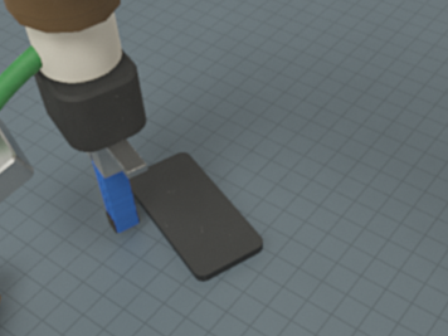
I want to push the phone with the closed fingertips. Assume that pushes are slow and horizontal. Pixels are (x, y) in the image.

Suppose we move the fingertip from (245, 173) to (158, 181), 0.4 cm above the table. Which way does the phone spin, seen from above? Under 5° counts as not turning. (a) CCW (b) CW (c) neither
a
